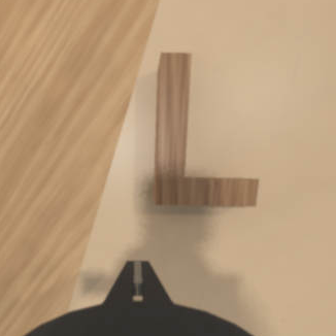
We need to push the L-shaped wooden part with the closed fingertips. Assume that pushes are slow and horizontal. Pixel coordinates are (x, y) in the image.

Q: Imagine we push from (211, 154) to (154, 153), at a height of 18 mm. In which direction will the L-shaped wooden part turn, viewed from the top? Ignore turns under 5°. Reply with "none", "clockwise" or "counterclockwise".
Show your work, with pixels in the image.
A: In the image, it goes mostly left.
The center of mass is at (186, 155).
The push's line passes through the center of mass.
Pushing left, through the center of mass, slides it with almost no turn.
Answer: none
